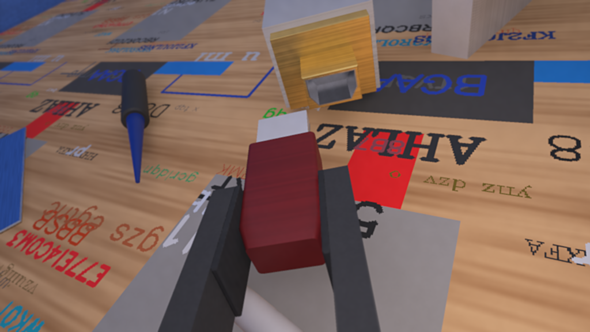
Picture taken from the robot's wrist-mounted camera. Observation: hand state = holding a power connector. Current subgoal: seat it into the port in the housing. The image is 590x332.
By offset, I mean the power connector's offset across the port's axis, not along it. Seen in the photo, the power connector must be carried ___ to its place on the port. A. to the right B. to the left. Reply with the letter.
A

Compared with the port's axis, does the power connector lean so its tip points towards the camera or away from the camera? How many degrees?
0°

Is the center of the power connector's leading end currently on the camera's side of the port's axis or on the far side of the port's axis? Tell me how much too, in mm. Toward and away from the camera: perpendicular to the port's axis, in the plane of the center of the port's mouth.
Far side, 7 mm

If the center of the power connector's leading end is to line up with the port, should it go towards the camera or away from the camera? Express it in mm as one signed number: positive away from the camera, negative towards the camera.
-7

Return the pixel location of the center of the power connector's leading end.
x=286, y=126

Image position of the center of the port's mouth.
x=332, y=88

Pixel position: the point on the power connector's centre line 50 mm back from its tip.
x=286, y=244

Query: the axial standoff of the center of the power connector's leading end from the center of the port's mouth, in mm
12 mm

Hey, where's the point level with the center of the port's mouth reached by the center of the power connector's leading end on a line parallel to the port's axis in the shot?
x=286, y=109

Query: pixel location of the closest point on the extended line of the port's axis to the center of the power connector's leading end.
x=336, y=106

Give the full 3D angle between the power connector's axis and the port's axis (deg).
0°
